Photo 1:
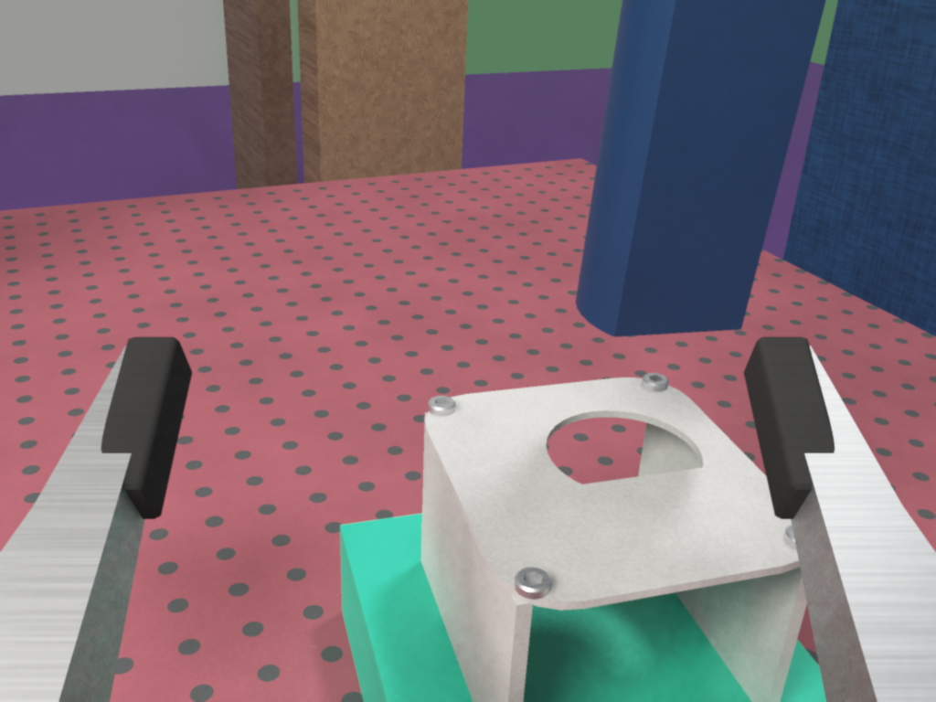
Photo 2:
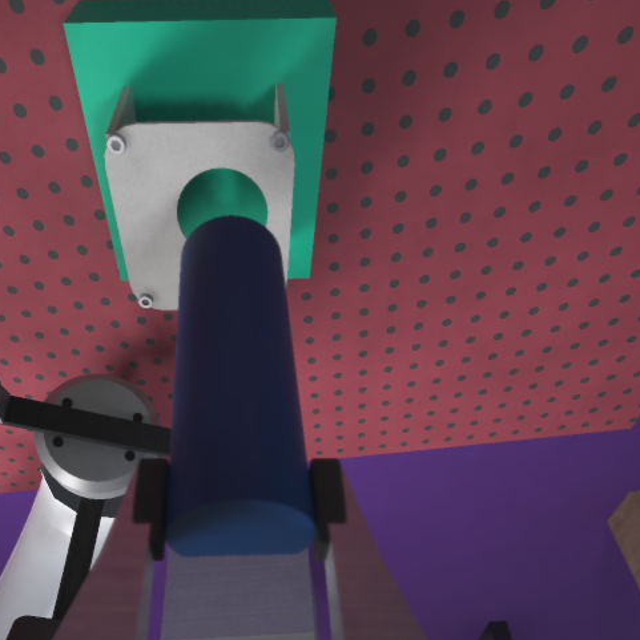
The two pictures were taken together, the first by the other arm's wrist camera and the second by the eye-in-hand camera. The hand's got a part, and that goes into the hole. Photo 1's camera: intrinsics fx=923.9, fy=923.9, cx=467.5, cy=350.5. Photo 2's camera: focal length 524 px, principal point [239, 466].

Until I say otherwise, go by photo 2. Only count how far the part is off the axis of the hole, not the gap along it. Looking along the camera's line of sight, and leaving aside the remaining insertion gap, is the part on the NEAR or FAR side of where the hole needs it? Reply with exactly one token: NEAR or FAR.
NEAR

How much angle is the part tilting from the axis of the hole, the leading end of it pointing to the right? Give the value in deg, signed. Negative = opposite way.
-2

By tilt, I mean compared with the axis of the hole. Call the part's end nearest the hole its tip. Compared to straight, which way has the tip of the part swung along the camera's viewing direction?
Toward the camera

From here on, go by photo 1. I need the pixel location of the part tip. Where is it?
[657, 310]

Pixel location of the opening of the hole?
[623, 450]

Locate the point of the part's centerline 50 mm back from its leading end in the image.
[709, 59]

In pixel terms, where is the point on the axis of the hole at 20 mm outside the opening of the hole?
[635, 369]

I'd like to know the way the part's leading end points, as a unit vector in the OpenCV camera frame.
[-0.08, 0.87, 0.49]

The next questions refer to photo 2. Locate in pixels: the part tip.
[231, 263]

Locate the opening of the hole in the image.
[222, 215]

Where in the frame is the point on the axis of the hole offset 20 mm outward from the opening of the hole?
[221, 245]

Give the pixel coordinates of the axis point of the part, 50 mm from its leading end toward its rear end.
[235, 372]

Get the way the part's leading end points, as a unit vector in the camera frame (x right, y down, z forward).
[-0.03, -0.83, 0.56]

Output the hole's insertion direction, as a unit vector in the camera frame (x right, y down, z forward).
[0.00, -0.80, 0.60]

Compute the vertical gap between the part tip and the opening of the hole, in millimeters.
33 mm

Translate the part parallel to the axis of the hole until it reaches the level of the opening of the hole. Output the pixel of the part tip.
[232, 213]

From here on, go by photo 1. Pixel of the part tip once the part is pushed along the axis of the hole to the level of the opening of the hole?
[637, 446]

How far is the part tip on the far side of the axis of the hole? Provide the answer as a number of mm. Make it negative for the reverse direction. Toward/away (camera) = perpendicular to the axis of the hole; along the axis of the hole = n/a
3

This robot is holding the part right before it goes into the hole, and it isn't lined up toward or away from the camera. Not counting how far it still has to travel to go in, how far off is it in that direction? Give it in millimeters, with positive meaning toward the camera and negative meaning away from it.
-3 mm

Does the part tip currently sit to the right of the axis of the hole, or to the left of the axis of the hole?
Right

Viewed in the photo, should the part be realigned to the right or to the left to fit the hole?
Left
